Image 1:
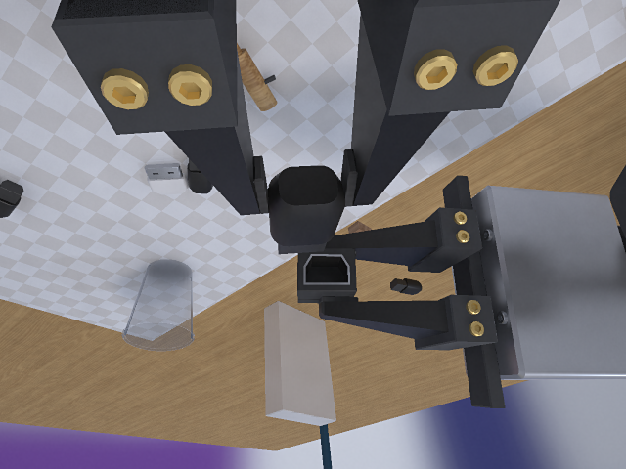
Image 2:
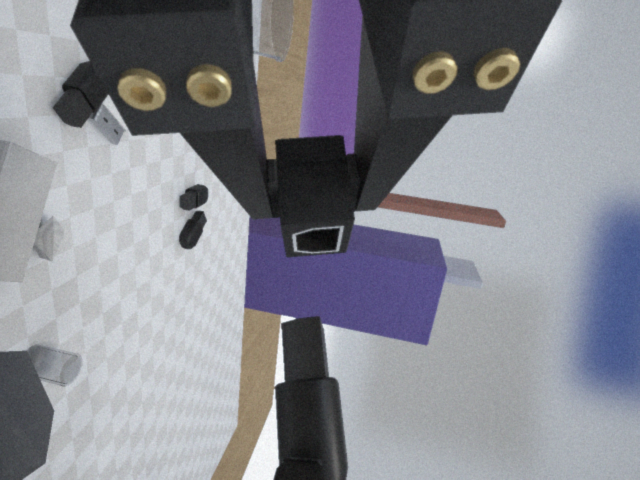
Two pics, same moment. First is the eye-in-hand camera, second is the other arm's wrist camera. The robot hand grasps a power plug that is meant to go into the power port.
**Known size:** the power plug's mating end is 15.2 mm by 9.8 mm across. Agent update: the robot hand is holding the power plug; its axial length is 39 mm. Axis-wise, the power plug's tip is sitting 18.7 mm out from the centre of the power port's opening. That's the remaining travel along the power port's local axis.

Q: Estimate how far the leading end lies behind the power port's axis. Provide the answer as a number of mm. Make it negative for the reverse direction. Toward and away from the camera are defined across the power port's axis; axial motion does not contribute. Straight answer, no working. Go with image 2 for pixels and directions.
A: 10.0

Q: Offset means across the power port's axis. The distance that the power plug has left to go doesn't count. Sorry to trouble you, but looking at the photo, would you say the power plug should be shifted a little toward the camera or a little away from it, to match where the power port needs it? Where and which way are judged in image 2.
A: toward

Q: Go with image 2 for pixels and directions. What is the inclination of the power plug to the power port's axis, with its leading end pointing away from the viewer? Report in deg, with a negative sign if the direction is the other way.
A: 4

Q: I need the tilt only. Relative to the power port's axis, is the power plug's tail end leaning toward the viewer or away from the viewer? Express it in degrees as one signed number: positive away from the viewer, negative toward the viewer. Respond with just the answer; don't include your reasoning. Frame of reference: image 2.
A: -4

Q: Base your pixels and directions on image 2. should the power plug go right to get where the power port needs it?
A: yes

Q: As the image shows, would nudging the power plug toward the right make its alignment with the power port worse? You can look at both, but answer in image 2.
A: No

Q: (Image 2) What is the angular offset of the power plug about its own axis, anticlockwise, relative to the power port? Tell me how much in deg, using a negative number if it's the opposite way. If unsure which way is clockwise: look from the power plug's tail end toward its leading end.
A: 6
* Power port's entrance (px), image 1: (326, 269)
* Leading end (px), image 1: (299, 239)
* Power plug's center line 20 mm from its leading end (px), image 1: (303, 216)
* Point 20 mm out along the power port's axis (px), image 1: (330, 252)
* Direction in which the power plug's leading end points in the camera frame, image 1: [-0.09, 0.35, 0.93]
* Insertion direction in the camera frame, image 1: [-0.02, 0.36, 0.93]
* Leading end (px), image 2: (303, 324)
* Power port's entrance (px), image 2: (317, 241)
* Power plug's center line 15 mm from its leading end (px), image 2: (308, 386)
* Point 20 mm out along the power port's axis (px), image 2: (325, 321)
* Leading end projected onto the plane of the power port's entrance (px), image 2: (297, 256)
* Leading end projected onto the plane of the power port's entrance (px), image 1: (300, 256)

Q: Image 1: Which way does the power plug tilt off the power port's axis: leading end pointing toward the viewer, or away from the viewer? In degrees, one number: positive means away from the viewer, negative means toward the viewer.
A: 0
